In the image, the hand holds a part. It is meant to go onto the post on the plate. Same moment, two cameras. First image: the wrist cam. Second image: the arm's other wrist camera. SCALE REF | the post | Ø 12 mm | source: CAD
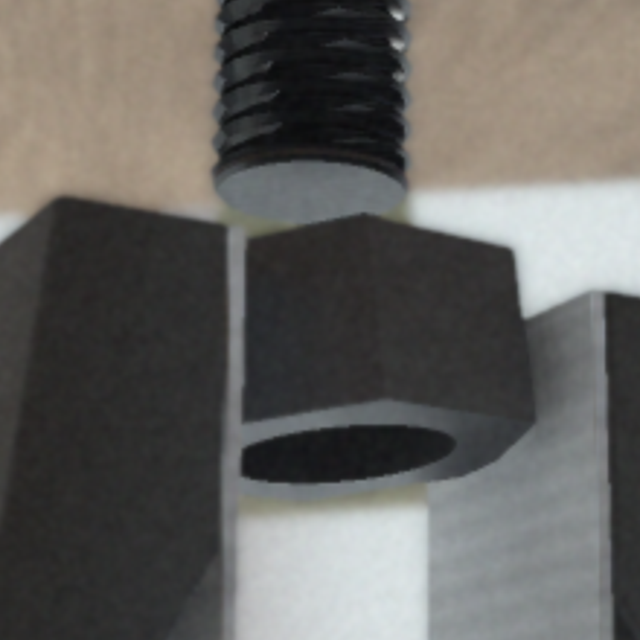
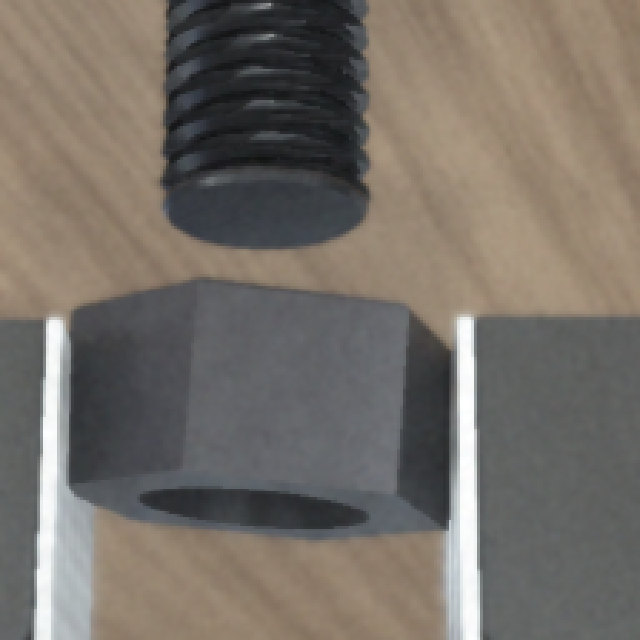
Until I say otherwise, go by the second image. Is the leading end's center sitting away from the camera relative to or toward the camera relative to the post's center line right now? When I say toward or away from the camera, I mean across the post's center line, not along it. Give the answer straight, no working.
Away
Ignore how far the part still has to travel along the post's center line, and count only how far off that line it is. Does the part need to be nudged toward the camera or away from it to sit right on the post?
Toward it
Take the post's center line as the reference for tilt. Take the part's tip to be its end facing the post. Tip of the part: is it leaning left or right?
Right.
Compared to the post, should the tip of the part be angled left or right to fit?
Left.
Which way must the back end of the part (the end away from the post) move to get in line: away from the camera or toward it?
Toward it
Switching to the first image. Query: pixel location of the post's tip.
(310, 194)
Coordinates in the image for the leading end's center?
(324, 280)
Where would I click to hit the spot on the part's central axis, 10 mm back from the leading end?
(340, 452)
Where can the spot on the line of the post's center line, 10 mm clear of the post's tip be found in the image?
(308, 360)
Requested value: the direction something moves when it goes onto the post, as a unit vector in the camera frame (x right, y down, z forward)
[0.01, -0.96, 0.28]
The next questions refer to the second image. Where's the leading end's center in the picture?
(268, 329)
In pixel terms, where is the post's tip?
(264, 216)
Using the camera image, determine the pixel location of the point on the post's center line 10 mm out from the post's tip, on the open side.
(263, 389)
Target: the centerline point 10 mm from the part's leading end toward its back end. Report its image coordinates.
(254, 505)
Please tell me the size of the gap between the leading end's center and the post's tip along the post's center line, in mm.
5.9 mm
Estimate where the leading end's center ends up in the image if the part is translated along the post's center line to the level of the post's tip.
(269, 230)
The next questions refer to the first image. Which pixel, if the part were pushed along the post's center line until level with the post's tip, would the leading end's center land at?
(325, 182)
